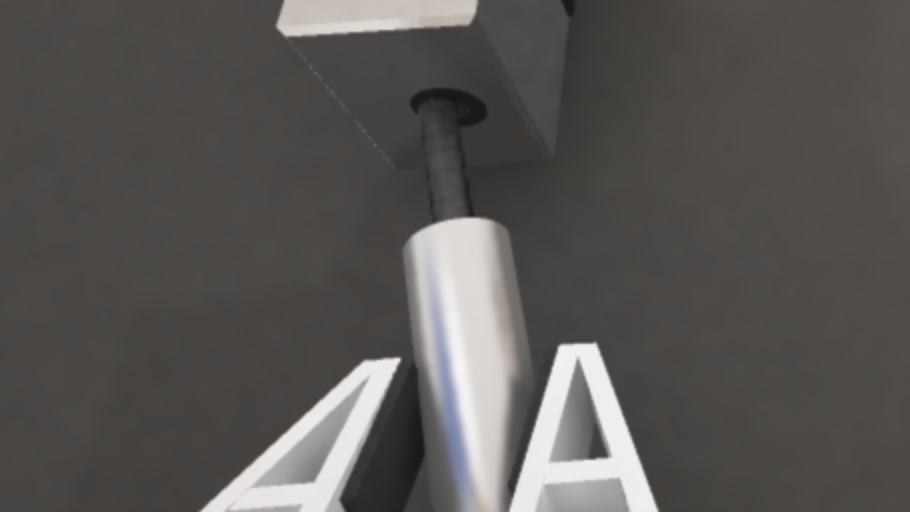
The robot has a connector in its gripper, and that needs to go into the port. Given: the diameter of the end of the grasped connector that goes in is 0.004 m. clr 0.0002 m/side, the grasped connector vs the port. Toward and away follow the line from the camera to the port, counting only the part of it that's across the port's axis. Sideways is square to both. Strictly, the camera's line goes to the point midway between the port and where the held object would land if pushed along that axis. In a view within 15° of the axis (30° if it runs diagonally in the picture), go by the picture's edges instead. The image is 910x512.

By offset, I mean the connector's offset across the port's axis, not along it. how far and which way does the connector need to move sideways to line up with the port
1.3 mm right
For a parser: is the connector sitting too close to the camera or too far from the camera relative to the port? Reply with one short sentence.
It is too close to the camera.
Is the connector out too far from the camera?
No
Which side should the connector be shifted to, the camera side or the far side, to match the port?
The far side, 2.8 mm.
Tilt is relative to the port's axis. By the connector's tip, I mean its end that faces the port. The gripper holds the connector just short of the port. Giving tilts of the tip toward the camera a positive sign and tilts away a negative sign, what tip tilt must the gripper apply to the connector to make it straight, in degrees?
+6.9°
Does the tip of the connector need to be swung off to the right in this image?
Yes.
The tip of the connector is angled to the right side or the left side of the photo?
It is angled to the left side.
